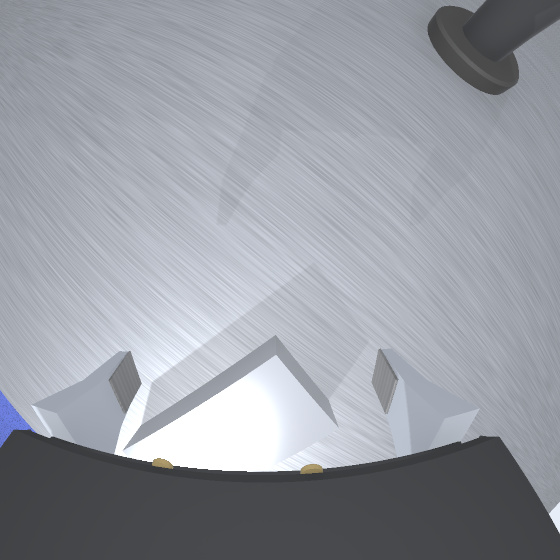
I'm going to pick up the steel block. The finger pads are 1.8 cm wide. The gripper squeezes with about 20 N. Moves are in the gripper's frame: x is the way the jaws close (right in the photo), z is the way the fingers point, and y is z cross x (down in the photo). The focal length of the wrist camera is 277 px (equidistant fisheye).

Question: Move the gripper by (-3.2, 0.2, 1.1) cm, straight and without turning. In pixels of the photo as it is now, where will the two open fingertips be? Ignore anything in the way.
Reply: (93, 353) and (295, 360)

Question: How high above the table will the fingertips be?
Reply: 4.4 cm

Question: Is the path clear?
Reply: Yes
